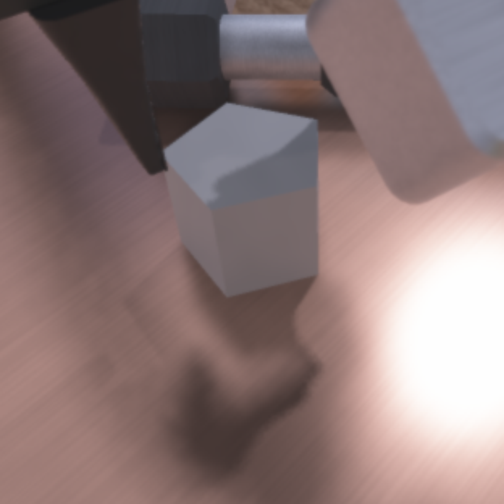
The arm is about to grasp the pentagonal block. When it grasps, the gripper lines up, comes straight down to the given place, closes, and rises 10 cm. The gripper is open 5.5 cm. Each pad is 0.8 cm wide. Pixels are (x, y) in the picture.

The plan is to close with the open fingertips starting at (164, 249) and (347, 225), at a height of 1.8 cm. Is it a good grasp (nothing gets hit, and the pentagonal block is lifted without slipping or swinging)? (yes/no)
yes
